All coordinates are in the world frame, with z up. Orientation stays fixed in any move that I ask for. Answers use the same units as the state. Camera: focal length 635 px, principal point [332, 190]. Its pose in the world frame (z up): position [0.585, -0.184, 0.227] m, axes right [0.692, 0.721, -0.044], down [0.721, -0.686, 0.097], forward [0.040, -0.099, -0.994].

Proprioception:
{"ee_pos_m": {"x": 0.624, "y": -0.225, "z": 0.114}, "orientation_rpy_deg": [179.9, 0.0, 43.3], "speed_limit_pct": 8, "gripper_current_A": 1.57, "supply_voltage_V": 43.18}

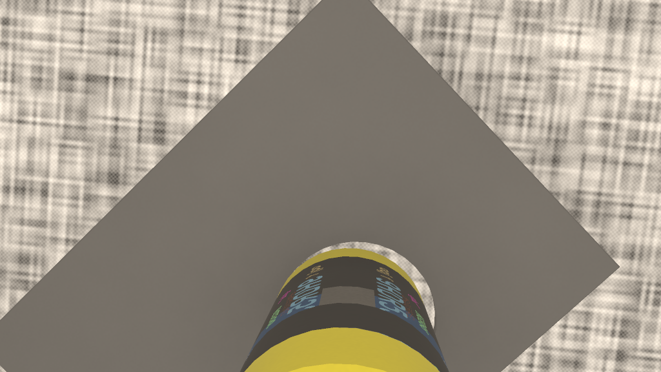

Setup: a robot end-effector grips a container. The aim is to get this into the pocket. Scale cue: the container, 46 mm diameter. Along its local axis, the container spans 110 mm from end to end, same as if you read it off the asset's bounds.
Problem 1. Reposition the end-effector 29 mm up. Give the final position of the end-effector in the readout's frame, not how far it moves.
{"x": 0.624, "y": -0.225, "z": 0.143}
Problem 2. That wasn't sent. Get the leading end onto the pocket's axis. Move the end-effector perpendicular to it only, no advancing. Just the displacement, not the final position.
{"x": 0.002, "y": 0.001, "z": 0.000}
